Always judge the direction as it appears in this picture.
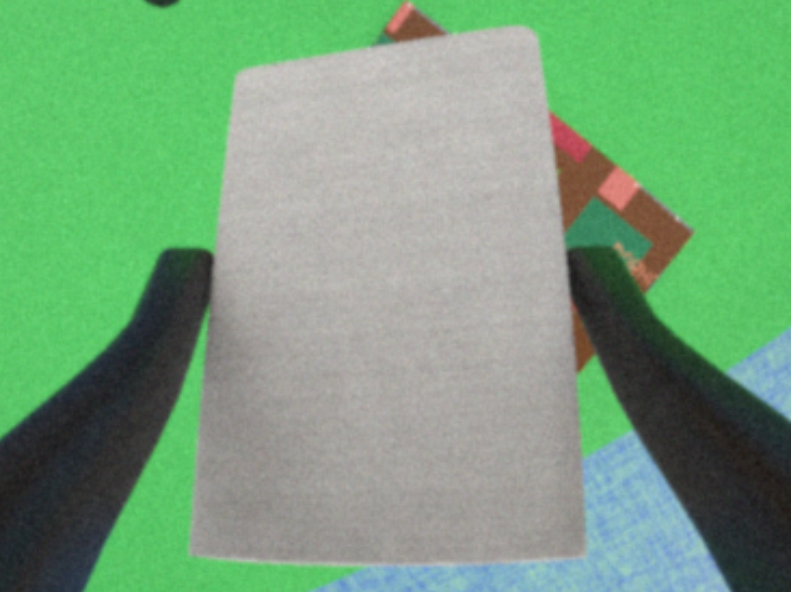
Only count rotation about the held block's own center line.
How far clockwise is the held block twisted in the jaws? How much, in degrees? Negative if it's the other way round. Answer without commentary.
-16.2
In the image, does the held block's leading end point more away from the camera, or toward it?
Away
